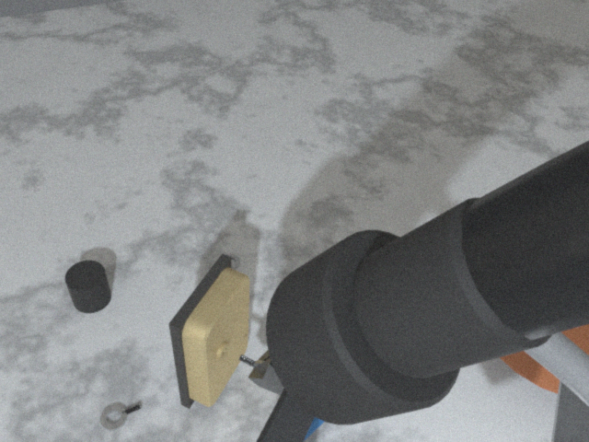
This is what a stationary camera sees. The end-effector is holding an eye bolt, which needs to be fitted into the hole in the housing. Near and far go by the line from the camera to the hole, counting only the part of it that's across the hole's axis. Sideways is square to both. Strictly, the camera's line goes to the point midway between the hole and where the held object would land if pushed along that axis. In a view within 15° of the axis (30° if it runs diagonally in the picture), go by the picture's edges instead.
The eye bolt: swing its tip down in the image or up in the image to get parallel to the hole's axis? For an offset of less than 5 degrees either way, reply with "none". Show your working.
Tip at (240, 356)
10 mm back along its center line: (255, 365)
If it were straight, that would be at (255, 364)
The difference has a component of 0.7 px down in the image
At about 1.83 px/mm, that's 0.7 / 1.83 = 0.4 mm
Its back end leans asin(0.4 / 10) = 2° that way, so its tip points up in the image
=> none
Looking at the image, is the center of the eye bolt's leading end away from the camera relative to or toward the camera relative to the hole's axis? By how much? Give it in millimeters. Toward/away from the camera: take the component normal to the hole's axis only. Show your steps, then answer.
Tip at (240, 356), hole at (224, 351)
Gap along the axis ≈ 9.4 mm
Pushed straight in, it lands at (225, 350)
Its miss has a component of 0.6 px away from the camera
Scale that way ≈ 0.47 px/mm
Offset = 0.6 / 0.47 = 1.3 mm
=> away, 1.3 mm
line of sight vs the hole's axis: 75 degrees
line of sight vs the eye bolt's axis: 80 degrees
